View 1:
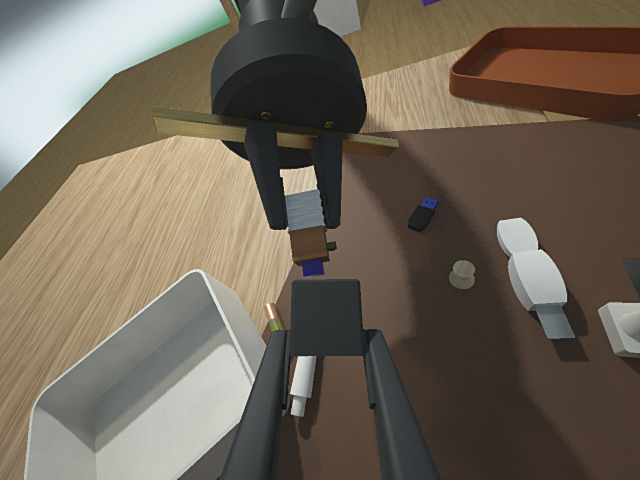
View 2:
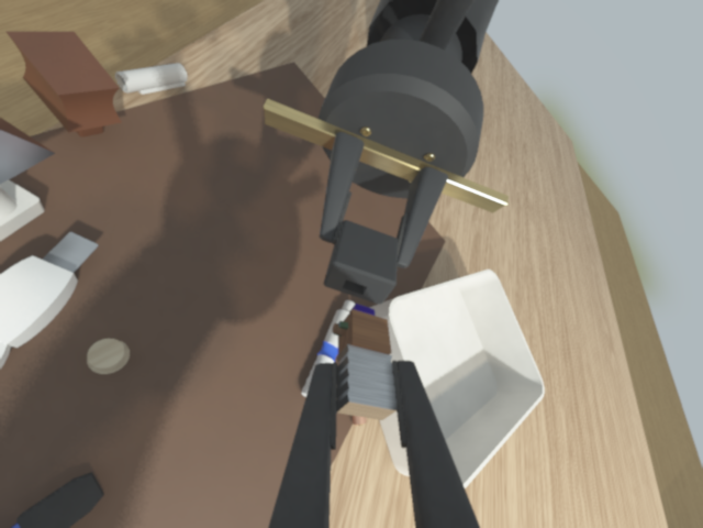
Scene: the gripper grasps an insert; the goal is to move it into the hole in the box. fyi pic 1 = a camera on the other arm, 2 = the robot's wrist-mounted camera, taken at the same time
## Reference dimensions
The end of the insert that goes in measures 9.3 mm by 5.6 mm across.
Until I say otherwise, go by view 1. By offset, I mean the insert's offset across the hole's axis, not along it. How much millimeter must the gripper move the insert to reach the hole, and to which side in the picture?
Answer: 6.2 mm to the right
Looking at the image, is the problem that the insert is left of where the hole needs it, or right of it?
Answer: It's left of it.
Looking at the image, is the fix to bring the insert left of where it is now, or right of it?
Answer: The fix is to bring it right.
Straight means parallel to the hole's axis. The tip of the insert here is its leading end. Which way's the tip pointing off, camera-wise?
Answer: Away from the camera.
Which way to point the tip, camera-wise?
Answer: Toward the camera.
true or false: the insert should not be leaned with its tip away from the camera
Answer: true
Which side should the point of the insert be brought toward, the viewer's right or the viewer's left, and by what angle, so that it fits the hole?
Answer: The viewer's left, 8°
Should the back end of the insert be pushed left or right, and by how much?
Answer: Right, 8°
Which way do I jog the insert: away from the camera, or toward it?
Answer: toward
